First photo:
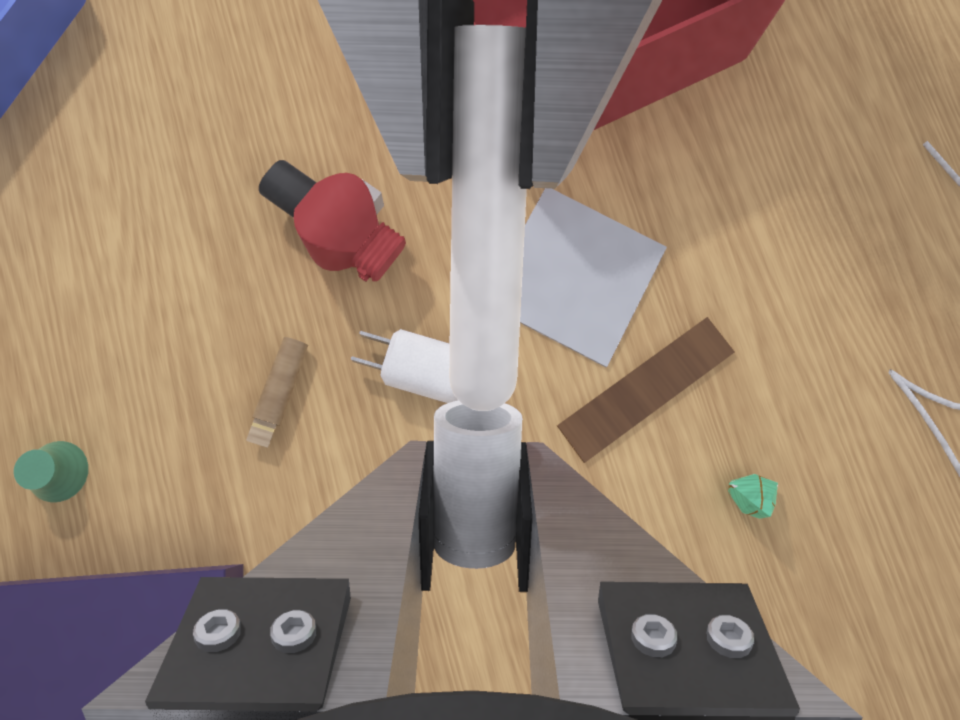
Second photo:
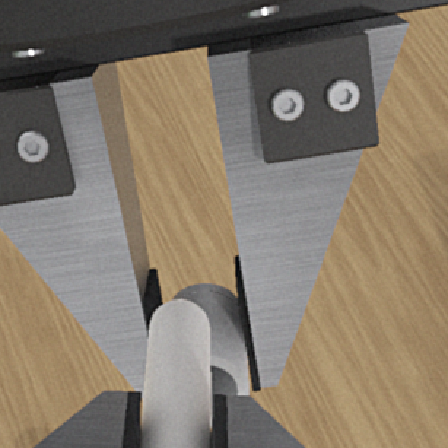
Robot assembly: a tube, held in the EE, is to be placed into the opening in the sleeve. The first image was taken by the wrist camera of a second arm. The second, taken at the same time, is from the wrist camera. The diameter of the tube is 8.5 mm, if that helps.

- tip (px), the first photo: (482, 407)
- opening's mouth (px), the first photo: (478, 416)
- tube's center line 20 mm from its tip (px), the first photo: (487, 252)
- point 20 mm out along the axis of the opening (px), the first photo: (482, 295)
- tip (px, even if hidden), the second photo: (180, 314)
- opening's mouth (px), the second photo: (205, 392)
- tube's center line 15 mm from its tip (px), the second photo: (178, 372)
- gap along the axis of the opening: 11.1 mm
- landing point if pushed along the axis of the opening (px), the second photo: (181, 277)
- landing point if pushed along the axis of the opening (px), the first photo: (479, 484)
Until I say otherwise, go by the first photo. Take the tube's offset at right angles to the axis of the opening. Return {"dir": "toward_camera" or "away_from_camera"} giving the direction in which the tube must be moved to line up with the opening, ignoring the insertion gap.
{"dir": "away_from_camera"}
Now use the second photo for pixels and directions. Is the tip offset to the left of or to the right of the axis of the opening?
left
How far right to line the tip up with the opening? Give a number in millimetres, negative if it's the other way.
4.0
